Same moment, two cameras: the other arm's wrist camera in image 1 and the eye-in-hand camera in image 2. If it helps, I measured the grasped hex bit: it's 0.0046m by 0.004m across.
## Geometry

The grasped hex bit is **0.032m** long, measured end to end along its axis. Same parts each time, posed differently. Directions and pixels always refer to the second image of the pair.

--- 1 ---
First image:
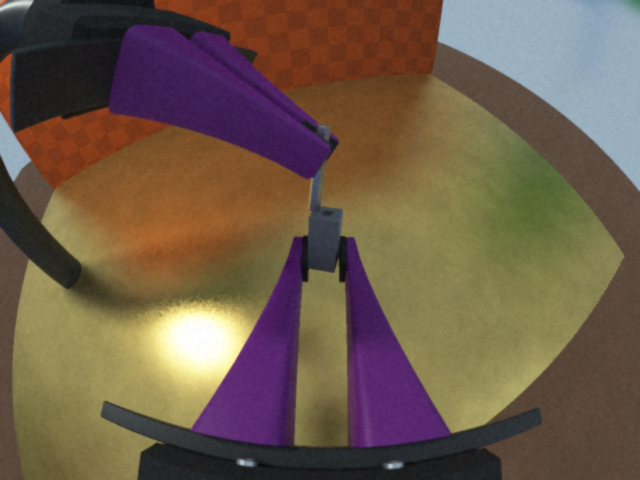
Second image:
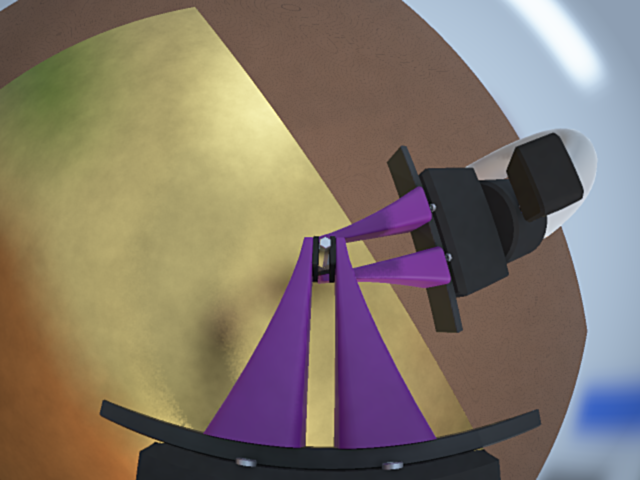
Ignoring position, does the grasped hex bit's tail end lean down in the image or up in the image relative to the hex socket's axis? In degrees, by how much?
Up, 4°
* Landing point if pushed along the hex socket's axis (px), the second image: [322, 263]

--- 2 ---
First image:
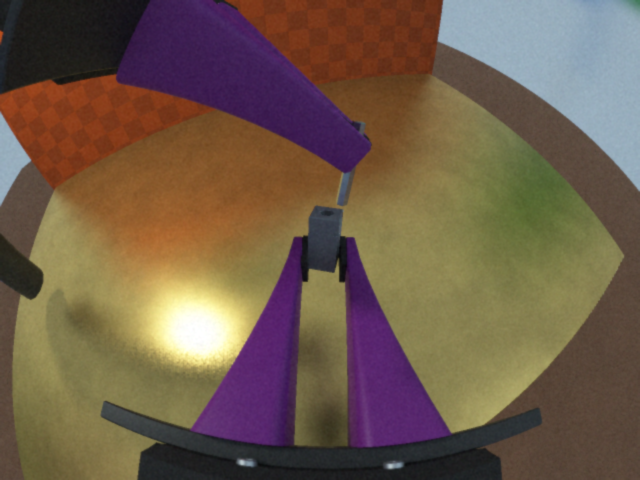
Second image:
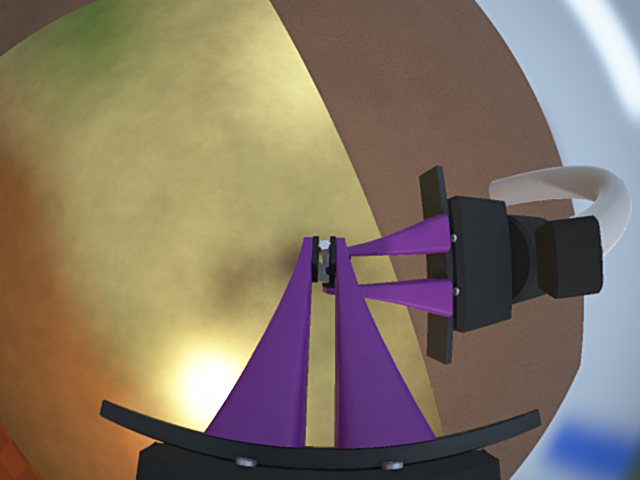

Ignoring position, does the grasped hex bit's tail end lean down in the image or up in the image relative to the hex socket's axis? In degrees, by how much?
Up, 6°
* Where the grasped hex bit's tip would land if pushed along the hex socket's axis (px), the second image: [324, 260]

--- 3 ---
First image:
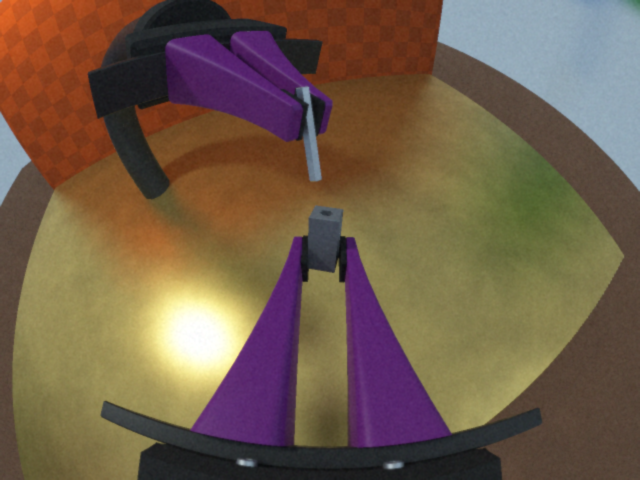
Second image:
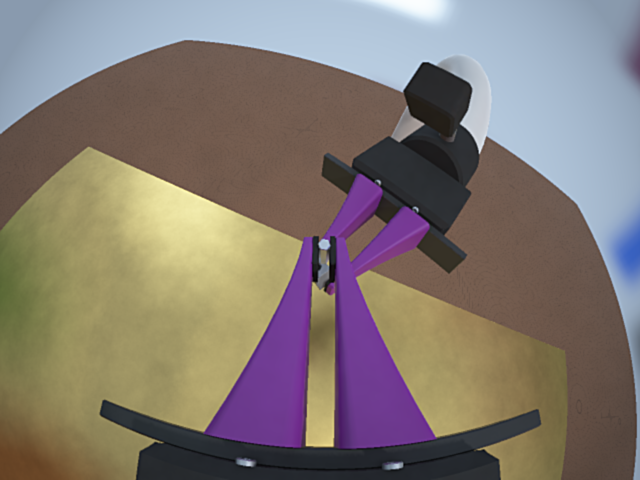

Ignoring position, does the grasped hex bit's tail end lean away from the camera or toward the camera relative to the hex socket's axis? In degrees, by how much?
Toward, 10°
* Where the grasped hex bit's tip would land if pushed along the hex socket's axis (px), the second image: [326, 268]

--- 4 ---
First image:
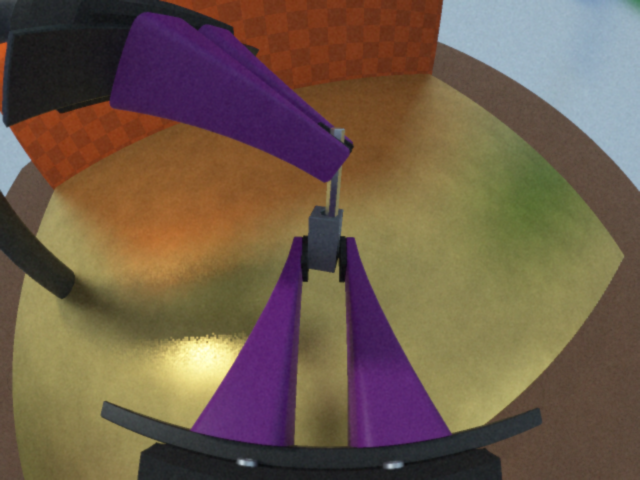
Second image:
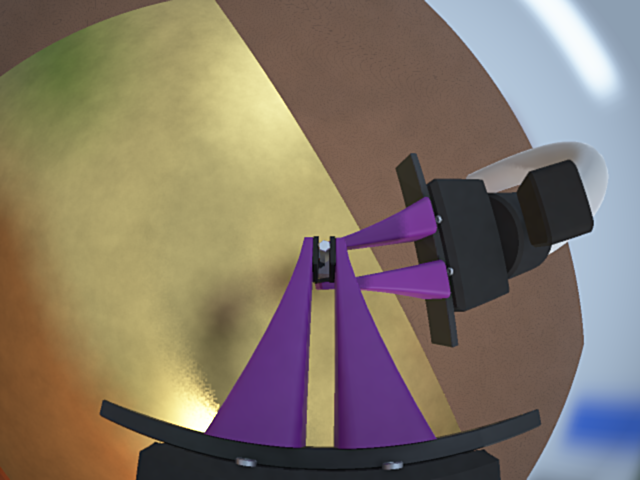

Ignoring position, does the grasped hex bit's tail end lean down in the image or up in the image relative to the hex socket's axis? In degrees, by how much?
0°
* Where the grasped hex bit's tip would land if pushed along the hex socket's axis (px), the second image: [324, 258]

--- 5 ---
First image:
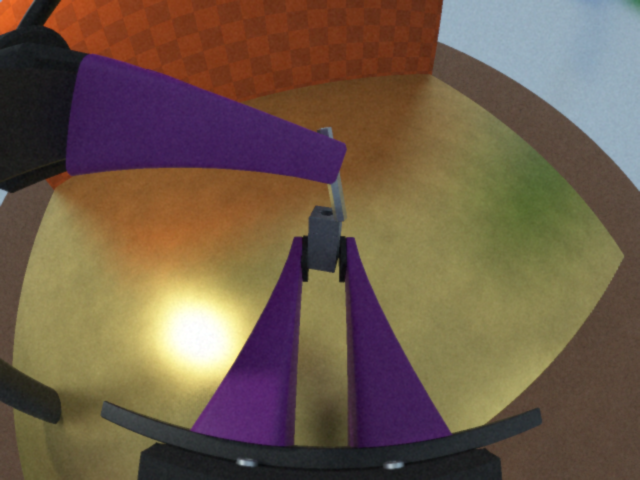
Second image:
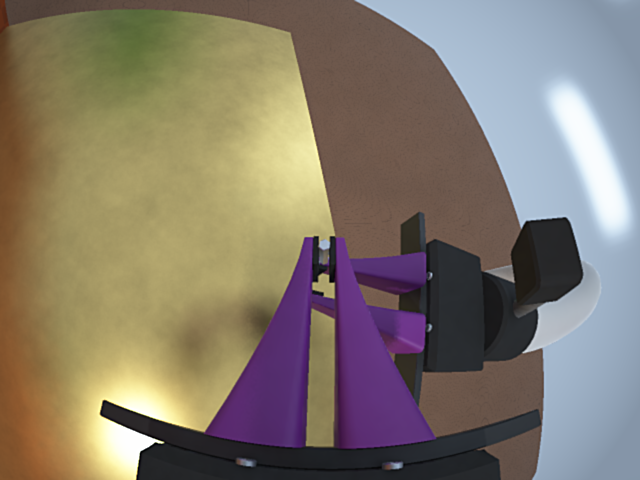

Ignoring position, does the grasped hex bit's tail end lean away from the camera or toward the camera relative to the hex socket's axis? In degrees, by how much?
Toward, 15°
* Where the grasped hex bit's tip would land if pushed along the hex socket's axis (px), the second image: [323, 261]
